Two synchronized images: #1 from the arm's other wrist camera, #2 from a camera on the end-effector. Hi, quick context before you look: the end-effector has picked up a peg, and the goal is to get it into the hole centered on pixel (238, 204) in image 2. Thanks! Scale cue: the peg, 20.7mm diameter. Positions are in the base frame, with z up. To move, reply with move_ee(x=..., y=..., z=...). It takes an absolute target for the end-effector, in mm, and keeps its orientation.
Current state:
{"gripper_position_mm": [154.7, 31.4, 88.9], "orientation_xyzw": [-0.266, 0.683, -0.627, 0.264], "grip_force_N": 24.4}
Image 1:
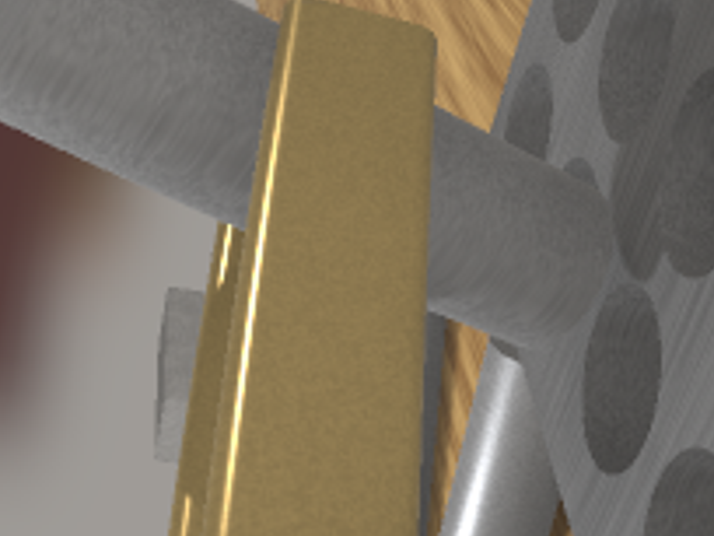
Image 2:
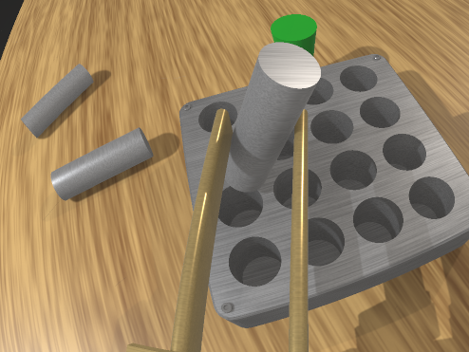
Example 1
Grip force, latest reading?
24.4 N
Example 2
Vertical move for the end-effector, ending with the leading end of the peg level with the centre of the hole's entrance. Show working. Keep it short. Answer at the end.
Now at [154.7, 31.4, 88.9]
Move by [0.0, 0.0, -8.0]
x: 154.7 + 0.0 = 154.7
y: 31.4 + 0.0 = 31.4
z: 88.9 - 8.0 = 80.9
Final answer: move_ee(x=154.7, y=31.4, z=80.9)
